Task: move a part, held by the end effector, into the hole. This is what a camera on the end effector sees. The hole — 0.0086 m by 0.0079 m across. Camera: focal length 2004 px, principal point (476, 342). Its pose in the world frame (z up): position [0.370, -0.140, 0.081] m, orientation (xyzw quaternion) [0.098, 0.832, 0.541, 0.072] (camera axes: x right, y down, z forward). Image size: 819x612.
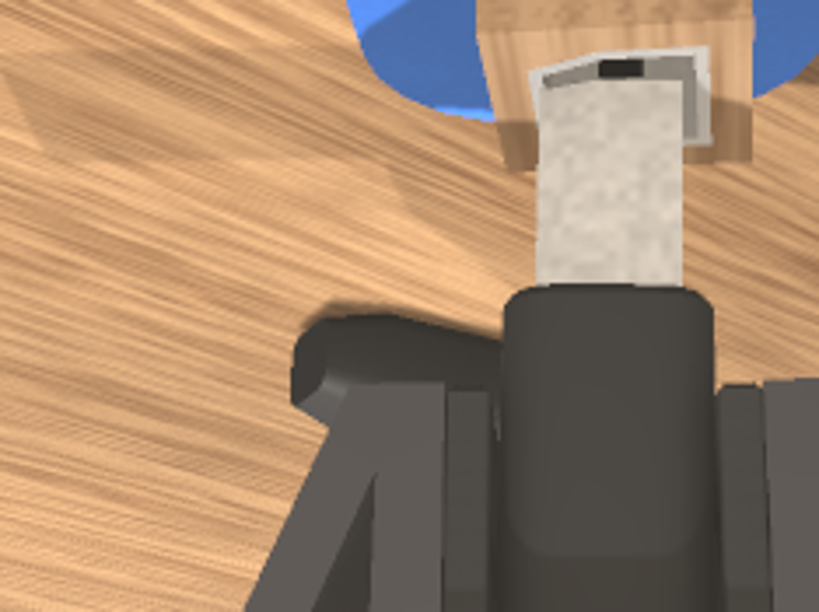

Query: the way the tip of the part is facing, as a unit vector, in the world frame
[-0.04, -0.07, -1.00]
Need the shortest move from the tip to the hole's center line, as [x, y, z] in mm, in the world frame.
[-0.6, 0.0, 0.0]
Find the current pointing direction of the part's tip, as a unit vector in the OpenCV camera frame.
[0.03, -0.94, 0.33]
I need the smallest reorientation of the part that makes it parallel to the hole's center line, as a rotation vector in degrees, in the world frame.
[4, -2, 0]
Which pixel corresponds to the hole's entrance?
(621, 101)
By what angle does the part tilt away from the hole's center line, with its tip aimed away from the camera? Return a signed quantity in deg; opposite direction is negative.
-4
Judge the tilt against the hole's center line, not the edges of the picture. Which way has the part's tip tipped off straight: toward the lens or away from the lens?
Toward the lens, by 4°.
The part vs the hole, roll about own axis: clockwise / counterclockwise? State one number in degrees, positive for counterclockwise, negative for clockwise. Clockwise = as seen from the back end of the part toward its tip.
-3
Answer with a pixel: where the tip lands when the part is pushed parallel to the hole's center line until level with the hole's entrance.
(610, 102)
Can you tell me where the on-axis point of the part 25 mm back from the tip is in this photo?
(606, 571)
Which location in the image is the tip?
(610, 110)
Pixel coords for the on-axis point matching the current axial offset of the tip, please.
(621, 108)
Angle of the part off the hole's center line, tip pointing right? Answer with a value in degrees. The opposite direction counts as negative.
1
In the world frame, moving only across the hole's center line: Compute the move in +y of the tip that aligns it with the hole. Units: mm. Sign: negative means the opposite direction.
0.0
